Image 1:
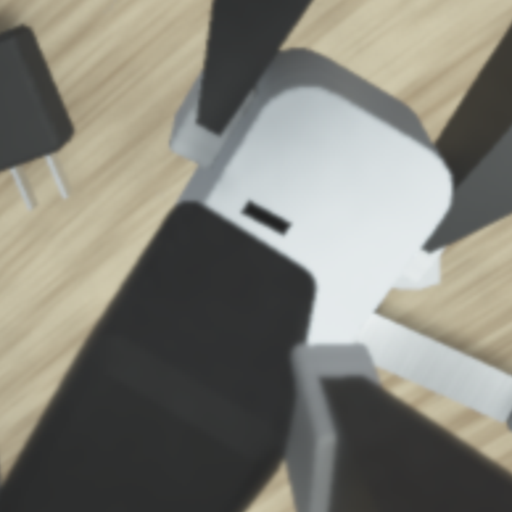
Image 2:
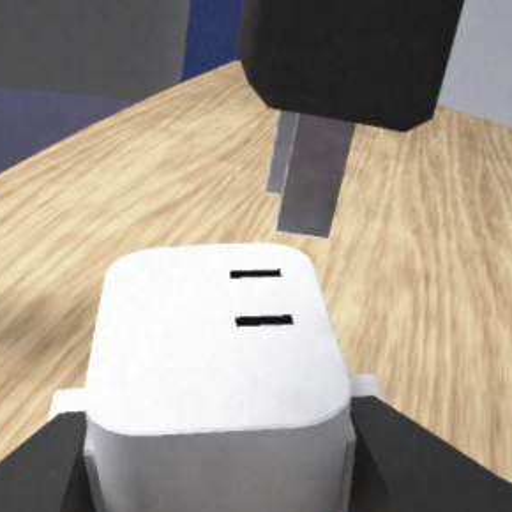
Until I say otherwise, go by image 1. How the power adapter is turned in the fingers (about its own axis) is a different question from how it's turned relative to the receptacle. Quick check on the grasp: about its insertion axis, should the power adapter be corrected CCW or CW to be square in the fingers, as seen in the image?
CCW
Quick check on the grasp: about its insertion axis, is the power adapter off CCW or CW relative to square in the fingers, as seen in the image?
CW
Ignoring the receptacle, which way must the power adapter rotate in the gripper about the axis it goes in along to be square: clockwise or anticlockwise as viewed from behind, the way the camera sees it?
anticlockwise
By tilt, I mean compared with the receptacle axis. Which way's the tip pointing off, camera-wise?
Away from the camera.
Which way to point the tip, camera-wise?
Toward the camera.
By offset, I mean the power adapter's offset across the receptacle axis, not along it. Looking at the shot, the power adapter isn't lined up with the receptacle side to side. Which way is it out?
Left
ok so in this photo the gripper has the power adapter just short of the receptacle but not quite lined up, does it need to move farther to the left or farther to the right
farther to the right
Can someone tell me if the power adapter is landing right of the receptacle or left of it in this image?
It's landing left of it.
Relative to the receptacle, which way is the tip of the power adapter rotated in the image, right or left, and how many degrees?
Right, 8 degrees
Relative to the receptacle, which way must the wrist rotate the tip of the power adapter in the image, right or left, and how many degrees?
Left, 8 degrees
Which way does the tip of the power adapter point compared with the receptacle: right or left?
Right
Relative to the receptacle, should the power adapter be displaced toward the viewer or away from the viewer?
Away from the viewer
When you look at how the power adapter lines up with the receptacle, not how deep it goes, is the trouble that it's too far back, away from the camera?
No
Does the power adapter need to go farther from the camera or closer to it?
Farther from the camera, by 2 mm.
